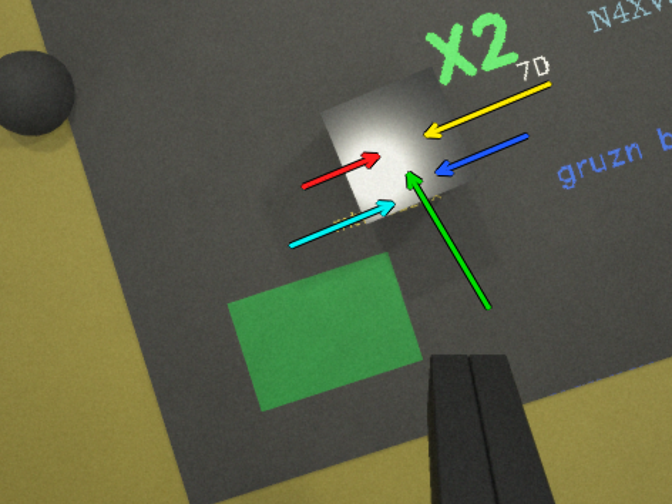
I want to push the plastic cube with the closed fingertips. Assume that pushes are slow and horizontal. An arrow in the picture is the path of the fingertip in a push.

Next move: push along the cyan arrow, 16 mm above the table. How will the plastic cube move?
It slides, and turns counterclockwise by about 30° (seen from above).

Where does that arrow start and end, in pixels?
From [291, 245] to [391, 204]
